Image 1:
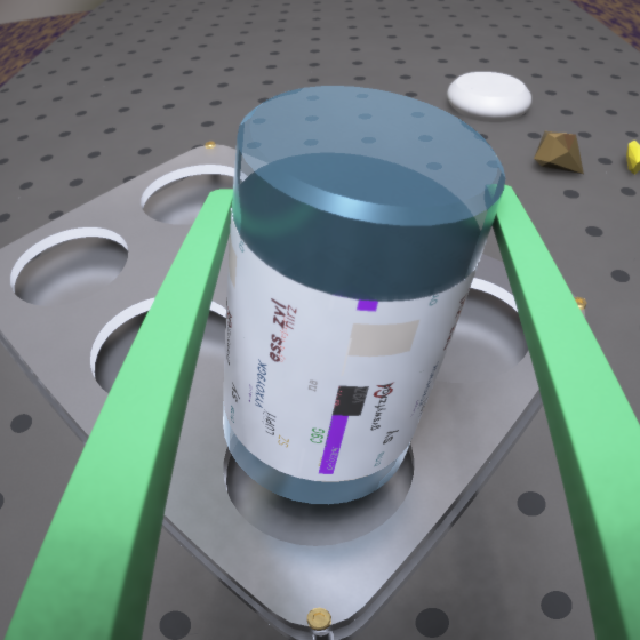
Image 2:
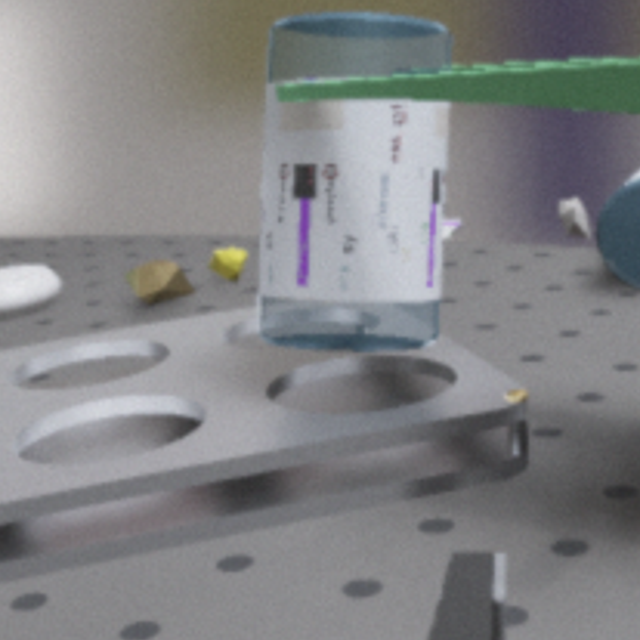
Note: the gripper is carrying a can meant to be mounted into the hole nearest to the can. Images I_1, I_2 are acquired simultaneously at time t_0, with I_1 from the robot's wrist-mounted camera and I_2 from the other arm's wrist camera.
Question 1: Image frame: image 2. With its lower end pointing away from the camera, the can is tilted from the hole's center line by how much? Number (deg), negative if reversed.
-9
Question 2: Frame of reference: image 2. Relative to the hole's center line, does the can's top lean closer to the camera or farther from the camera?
farther
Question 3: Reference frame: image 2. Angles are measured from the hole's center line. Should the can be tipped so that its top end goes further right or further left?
left
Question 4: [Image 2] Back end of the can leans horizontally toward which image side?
Right
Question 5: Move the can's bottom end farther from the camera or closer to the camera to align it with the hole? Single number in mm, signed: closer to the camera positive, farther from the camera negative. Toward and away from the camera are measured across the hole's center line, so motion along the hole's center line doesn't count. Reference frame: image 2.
2.0
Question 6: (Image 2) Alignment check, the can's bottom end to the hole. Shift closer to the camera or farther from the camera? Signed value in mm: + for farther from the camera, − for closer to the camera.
-2.0
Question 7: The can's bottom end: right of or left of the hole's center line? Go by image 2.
left
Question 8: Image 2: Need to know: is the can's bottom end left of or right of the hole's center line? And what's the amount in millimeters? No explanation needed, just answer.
left, 2.8 mm
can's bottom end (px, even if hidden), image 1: x=315, y=428
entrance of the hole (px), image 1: x=318, y=461
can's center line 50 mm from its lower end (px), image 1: x=344, y=287
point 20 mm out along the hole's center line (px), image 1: x=312, y=418
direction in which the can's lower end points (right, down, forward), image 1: [-0.16, 0.83, 0.54]
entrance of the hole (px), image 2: x=361, y=382
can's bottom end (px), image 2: x=348, y=341
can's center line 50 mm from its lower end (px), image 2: x=354, y=156
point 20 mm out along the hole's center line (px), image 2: x=355, y=310
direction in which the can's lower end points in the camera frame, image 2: [-0.05, 0.96, 0.26]
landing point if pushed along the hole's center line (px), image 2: x=351, y=380
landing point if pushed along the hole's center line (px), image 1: x=318, y=451
